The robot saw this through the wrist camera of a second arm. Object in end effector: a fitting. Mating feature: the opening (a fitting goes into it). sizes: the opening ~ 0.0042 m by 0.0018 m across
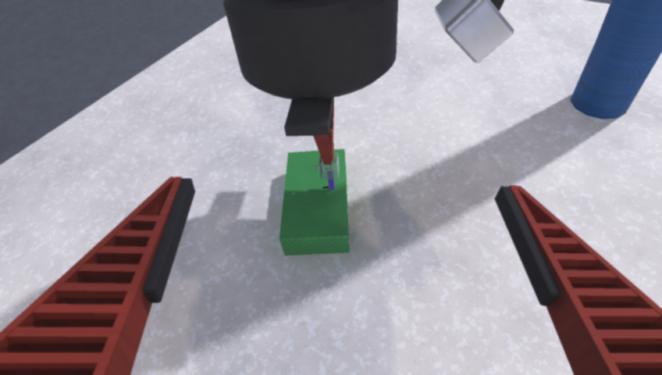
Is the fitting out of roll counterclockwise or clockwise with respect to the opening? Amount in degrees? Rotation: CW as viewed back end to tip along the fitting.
Can't tell exactly from this view: somewhere between 49° clockwise and 8° counterclockwise. A closer look or another angle would help.
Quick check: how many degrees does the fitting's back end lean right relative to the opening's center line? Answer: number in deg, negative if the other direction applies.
1
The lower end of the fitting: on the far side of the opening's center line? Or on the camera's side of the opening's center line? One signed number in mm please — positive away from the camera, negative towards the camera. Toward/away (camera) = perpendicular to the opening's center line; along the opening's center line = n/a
-2
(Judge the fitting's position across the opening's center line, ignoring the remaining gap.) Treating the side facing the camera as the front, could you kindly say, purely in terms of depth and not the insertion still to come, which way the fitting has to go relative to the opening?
Toward the back
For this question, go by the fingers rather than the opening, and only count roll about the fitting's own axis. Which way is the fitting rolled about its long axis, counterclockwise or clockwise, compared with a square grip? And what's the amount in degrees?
Hard to tell from this view: probably between 47° clockwise and 10° counterclockwise. I'd look again from closer, or from another side.
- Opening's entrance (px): (325, 187)
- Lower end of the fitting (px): (331, 188)
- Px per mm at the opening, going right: 1.4
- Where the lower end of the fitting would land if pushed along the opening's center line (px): (332, 188)
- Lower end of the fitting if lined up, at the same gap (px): (325, 187)
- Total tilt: 5°
